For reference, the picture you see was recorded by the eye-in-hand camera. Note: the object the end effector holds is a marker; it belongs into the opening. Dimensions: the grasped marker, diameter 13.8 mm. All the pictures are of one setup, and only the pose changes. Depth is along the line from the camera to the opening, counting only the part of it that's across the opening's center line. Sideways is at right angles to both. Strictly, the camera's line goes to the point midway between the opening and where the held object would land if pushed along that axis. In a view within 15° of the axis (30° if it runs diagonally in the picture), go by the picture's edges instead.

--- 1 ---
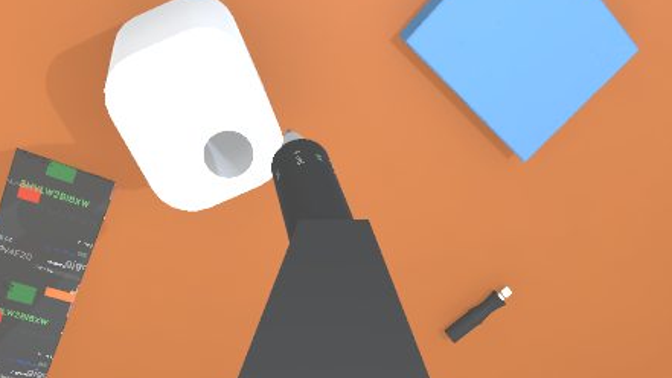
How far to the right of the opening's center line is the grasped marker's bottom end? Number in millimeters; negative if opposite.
17.2

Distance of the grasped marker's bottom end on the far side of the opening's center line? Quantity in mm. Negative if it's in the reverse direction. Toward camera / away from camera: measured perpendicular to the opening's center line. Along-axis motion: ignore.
-9.9

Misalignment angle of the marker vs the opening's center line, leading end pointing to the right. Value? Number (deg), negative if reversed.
1.5
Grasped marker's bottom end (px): [289, 131]
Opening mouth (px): [228, 154]
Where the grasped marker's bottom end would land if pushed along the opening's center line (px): [277, 104]
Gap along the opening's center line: 21.4 mm

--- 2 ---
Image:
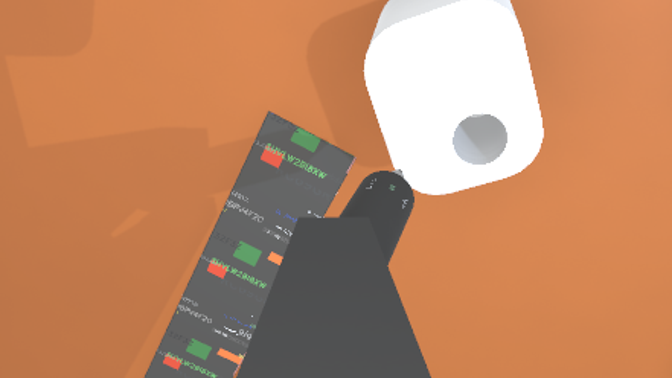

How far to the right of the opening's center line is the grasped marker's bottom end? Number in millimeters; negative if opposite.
-20.5

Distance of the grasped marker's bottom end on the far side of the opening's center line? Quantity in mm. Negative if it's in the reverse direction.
4.7

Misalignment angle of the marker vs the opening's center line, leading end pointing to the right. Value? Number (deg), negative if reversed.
7.2
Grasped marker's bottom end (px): [399, 171]
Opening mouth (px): [480, 139]
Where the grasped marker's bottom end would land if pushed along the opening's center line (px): [401, 157]
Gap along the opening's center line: 10.1 mm

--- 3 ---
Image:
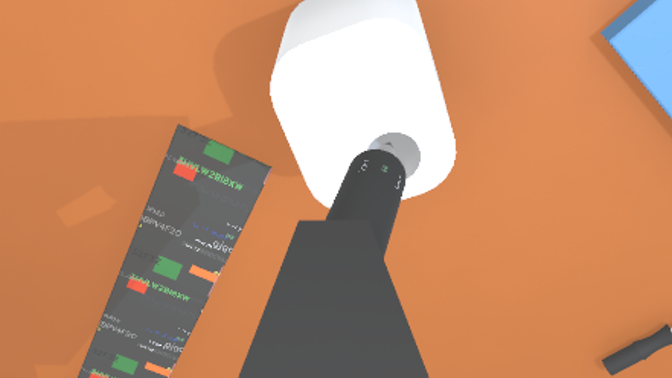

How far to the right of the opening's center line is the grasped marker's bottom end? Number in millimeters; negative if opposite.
-0.8

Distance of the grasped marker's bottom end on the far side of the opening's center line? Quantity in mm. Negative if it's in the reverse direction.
-4.2

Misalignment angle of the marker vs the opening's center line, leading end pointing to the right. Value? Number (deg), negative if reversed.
10.2
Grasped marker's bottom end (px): [388, 144]
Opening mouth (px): [393, 158]
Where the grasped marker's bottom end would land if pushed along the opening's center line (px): [388, 143]
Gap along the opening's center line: 1.0 mm

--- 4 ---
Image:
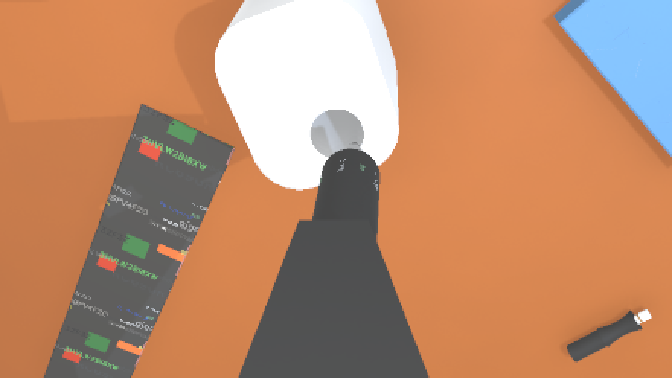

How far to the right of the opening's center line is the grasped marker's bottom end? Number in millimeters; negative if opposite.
4.8

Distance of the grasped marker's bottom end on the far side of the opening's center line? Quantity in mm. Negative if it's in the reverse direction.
-0.6

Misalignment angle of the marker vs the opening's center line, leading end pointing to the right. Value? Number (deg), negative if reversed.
0.9
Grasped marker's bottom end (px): [354, 144]
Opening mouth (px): [337, 134]
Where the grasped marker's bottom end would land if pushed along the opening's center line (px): [355, 134]
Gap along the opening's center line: 6.2 mm

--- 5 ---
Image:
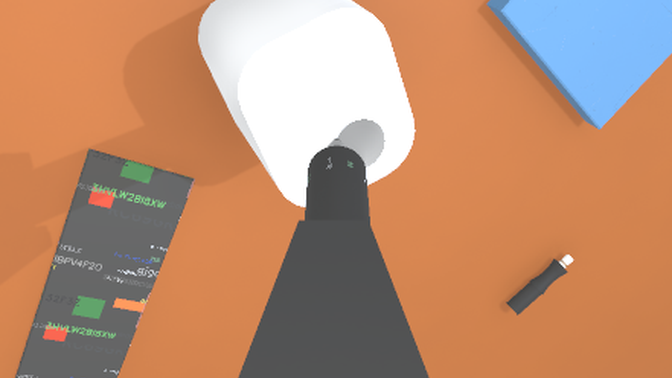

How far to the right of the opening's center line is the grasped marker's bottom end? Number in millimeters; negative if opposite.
-3.5

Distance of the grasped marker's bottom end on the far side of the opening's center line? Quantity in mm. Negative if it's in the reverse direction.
-6.6

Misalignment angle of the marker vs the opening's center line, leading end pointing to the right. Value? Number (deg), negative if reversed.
15.2
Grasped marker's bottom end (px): [336, 140]
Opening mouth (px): [360, 145]
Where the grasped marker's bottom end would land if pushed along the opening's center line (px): [335, 138]
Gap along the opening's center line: 1.1 mm

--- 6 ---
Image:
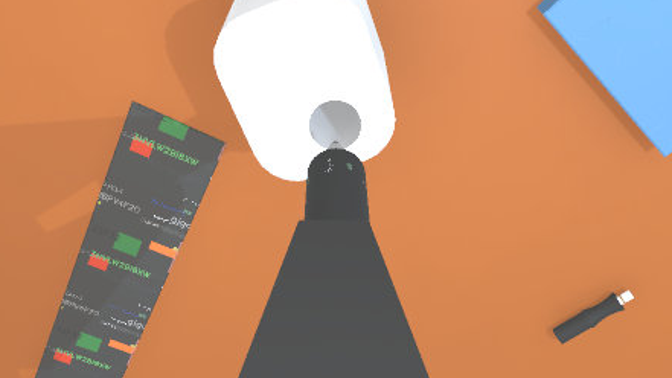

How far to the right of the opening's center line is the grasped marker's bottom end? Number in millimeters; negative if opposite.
0.1

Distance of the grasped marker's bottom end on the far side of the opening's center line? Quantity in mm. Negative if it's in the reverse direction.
0.0

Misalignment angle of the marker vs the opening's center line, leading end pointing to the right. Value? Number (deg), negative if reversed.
-0.2
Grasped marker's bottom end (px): [335, 143]
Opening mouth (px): [335, 125]
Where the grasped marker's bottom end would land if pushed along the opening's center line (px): [335, 125]
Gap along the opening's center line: 11.6 mm

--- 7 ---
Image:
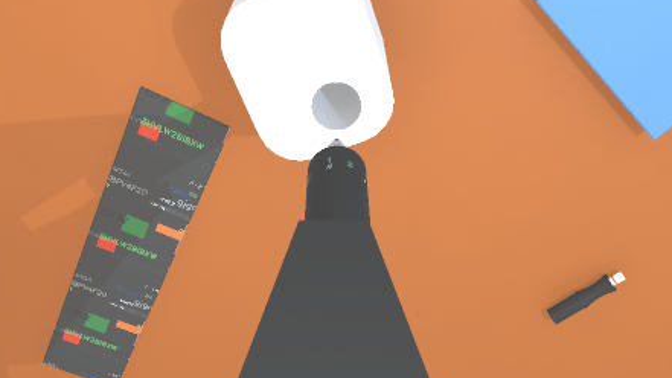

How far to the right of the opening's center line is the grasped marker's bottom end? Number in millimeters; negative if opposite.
0.0

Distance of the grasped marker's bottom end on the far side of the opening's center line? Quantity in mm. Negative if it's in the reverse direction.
0.0

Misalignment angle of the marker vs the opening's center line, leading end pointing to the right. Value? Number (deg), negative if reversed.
0.0
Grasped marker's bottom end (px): [336, 140]
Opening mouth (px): [336, 106]
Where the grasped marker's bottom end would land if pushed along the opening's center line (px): [336, 106]
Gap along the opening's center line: 23.3 mm

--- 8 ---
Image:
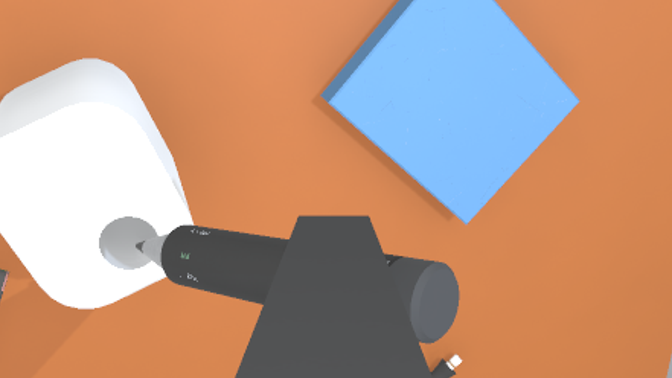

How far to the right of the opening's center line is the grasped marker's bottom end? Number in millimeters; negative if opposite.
1.9

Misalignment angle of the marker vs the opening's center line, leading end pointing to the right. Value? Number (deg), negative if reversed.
-32.1
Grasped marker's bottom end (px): [138, 245]
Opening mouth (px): [129, 243]
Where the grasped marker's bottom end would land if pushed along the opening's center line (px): [137, 242]
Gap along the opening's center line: 1.7 mm
